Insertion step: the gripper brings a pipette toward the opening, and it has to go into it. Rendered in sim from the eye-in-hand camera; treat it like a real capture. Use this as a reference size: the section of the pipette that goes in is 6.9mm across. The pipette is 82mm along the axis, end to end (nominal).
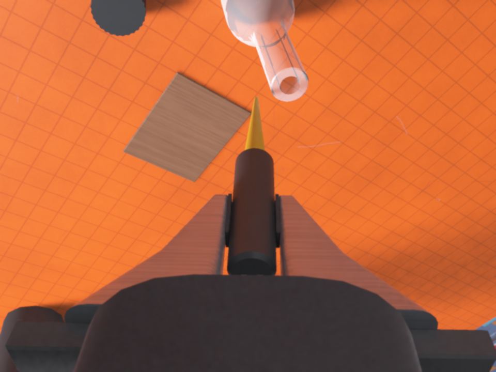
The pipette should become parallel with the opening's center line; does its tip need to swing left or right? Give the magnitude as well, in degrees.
left, 8°

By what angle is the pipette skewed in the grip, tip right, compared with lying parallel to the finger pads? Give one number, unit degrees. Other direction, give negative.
0

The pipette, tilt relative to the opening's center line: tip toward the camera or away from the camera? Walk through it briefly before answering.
Tip at (256, 98)
50 mm back along its center line: (254, 184)
If it were straight, that would be at (285, 195)
The difference has a component of 18.1 px toward the camera
At about 2.6 px/mm, that's 18.1 / 2.6 = 7.0 mm
Its tail end leans asin(7.0 / 50) = 8° that way, so its tip points away from the camera
=> away

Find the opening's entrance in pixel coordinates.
(290, 85)

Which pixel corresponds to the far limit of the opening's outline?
(292, 93)

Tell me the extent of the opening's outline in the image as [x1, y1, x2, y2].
[279, 76, 300, 94]

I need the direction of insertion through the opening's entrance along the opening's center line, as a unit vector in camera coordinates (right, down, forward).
[-0.15, -0.67, 0.73]

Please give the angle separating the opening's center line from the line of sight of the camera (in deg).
34°

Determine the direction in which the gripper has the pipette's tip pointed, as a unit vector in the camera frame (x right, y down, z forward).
[0.03, -0.61, 0.79]

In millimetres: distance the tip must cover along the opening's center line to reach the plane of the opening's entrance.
2.2 mm

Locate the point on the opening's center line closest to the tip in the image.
(291, 88)
